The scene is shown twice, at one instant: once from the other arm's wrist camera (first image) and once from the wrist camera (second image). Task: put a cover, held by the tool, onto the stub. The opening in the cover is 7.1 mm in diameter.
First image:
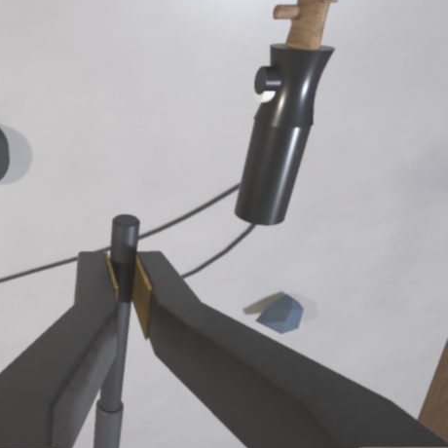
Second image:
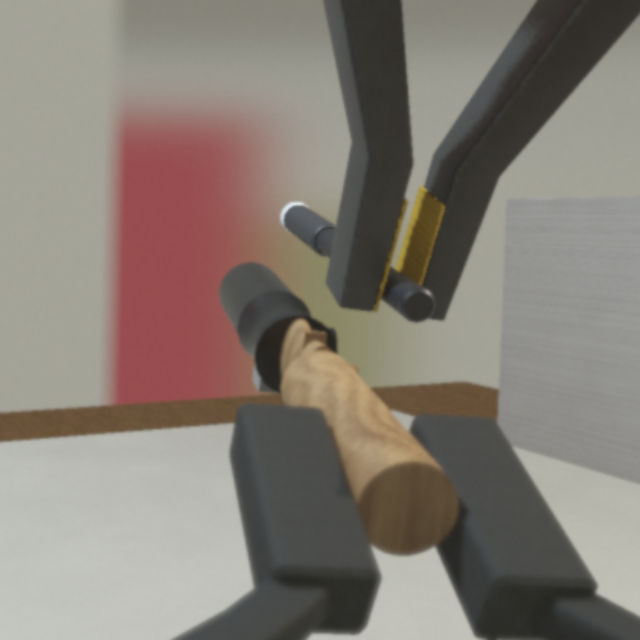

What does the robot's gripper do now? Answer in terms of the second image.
Shift the cover 31 mm right and 3 mm down in the image. Then guide it straight on.
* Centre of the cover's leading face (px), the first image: x=258, y=215
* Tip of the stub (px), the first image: x=126, y=218
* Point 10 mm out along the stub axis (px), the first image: x=130, y=177
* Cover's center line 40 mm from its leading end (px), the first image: x=308, y=22
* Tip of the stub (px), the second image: x=419, y=306
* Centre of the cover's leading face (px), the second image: x=249, y=292
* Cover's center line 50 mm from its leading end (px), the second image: x=322, y=392
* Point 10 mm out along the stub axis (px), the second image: x=440, y=321
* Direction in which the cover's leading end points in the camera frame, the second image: [-0.06, -0.21, 0.98]
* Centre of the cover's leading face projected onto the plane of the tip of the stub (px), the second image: x=249, y=292
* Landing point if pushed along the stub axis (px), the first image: x=258, y=216
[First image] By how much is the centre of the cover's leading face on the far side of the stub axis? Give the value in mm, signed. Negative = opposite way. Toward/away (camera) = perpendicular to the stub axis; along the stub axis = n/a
11
